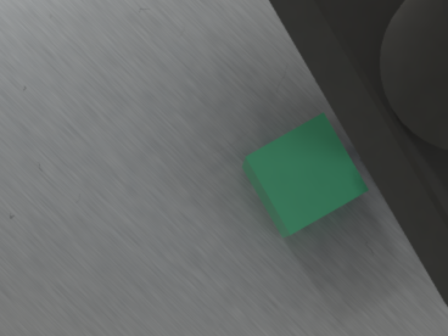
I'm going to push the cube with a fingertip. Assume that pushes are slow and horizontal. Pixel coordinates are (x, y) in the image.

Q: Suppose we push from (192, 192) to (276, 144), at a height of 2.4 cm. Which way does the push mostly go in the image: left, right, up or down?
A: right

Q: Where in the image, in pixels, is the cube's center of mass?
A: (302, 178)

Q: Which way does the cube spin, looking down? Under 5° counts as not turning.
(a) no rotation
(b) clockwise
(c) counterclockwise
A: b
